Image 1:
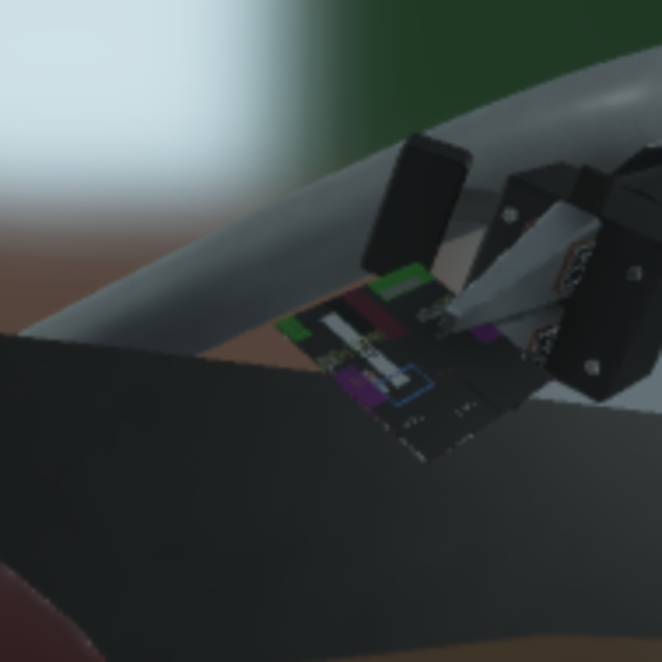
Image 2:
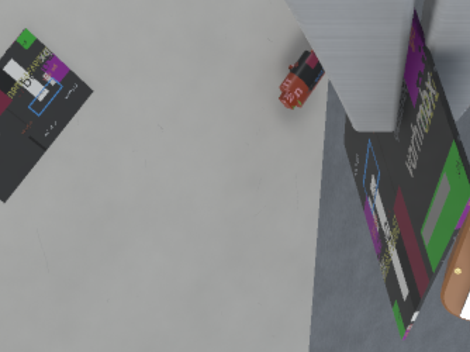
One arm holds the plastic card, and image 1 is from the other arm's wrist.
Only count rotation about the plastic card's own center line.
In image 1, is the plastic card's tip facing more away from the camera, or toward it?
toward
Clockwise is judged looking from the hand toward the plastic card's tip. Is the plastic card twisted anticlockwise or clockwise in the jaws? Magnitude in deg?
14.6° anticlockwise
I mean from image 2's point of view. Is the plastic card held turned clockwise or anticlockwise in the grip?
anticlockwise
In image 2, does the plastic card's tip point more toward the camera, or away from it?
away
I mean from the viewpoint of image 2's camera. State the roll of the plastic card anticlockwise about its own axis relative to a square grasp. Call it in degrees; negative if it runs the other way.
+14.6
